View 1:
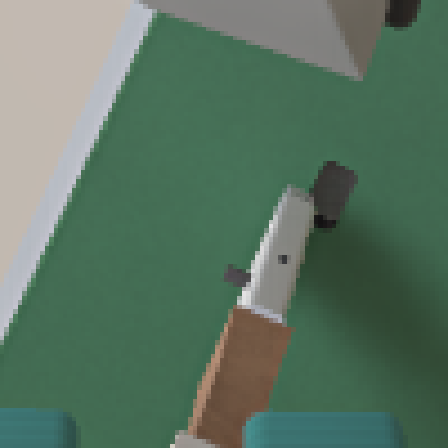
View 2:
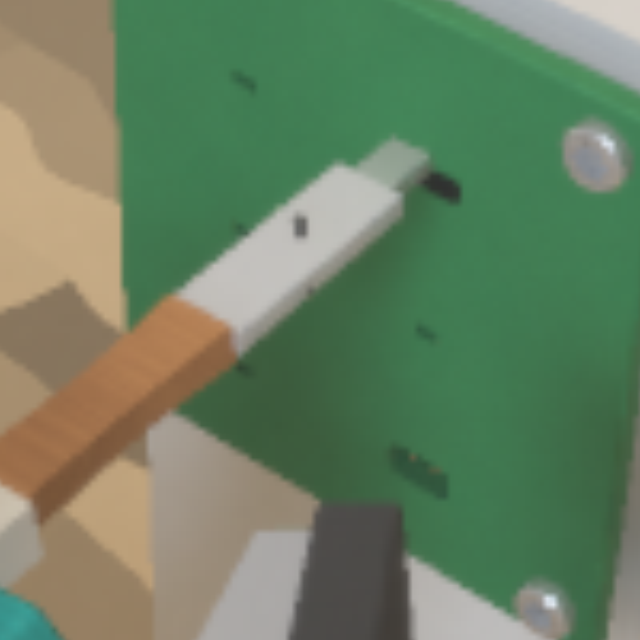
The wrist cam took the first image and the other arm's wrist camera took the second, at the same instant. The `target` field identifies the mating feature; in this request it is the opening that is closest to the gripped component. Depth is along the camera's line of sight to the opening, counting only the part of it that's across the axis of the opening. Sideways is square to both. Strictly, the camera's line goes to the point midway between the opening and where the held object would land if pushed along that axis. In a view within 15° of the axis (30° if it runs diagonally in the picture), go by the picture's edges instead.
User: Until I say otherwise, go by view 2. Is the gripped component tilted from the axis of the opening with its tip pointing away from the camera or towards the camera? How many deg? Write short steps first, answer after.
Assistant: If it were straight, the gripped component would be seen about 51° from end-on
It's seen about 55° from end-on
Its rear end leans 55 - 51 = 4° away from the camera, so its tip points towards the camera
So: 4° towards
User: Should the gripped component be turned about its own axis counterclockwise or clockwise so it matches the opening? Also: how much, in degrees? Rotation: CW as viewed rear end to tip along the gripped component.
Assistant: 3° clockwise
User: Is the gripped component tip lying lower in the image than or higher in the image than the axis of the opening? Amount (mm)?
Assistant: 3.4 mm higher
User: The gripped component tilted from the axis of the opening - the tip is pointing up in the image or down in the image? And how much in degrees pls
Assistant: 2° up
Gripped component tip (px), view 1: (290, 215)
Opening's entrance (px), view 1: (328, 196)
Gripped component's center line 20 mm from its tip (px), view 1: (259, 315)
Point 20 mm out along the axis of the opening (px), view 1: (282, 283)
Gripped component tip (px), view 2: (411, 154)
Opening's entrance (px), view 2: (436, 182)
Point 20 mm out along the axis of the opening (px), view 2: (292, 293)
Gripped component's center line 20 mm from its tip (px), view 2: (265, 276)
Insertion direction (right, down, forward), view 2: [0.54, -0.44, 0.72]
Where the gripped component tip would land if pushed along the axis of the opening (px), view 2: (413, 153)
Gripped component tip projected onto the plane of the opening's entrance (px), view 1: (290, 214)
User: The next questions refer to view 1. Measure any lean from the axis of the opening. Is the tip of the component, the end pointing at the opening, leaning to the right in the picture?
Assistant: No
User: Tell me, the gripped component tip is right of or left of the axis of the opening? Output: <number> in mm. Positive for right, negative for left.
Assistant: -1.9
